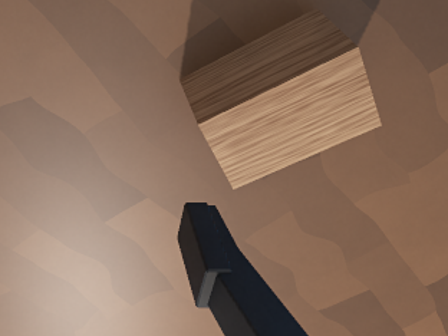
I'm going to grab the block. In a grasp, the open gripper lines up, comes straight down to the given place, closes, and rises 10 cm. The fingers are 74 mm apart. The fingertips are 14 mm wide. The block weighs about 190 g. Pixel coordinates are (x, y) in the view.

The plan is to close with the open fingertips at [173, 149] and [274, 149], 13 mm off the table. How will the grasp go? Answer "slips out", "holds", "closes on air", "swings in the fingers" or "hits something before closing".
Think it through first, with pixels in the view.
Way in: clear.
The fingers overlap it by 43 mm from their tips.
They meet a corner or a slope.
That's too steep for friction to hold.
Answer: slips out
